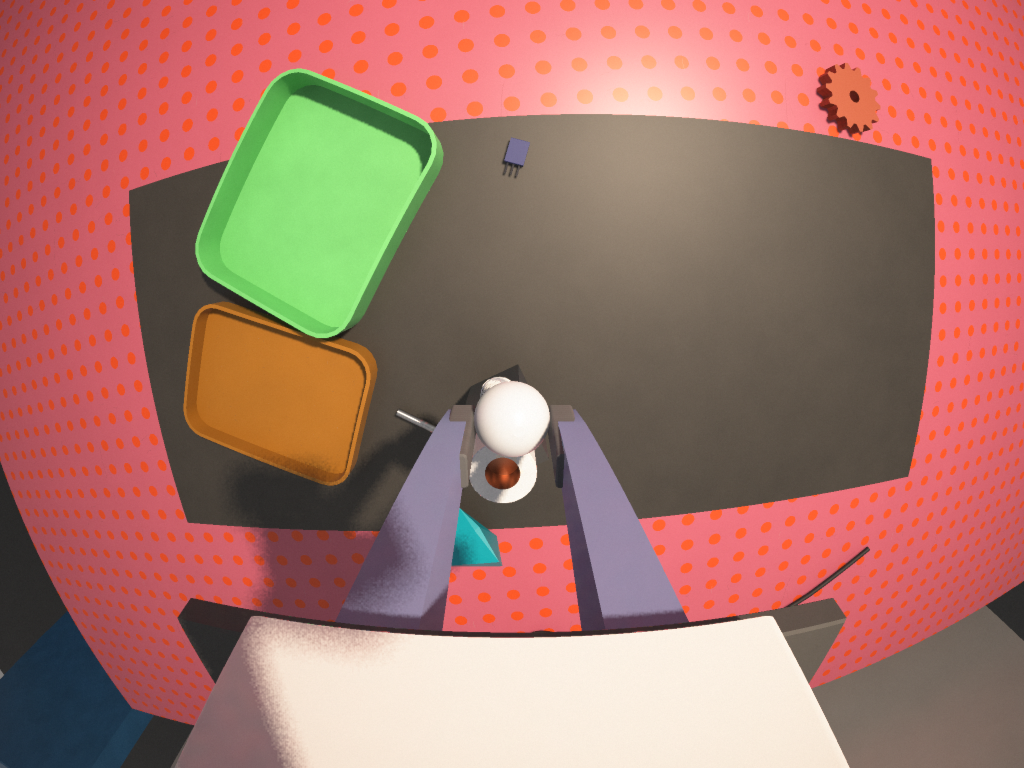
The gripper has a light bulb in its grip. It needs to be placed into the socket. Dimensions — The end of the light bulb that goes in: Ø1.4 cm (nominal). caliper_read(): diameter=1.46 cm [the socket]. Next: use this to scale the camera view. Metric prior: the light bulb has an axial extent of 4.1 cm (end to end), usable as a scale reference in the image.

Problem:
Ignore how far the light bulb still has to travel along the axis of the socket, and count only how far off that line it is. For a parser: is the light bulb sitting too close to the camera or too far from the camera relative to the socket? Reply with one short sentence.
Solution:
It is too close to the camera.
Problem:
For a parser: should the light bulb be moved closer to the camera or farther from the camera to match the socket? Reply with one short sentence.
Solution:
It should be moved farther from the camera.
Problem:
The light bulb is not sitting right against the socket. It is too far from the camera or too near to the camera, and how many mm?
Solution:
Too near to the camera, by 36.6 mm.
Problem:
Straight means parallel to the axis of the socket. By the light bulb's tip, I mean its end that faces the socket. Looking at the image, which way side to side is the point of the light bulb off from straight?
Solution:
Left
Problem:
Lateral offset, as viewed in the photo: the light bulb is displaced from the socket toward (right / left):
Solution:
Left
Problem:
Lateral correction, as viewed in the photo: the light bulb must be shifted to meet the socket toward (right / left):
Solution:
Right
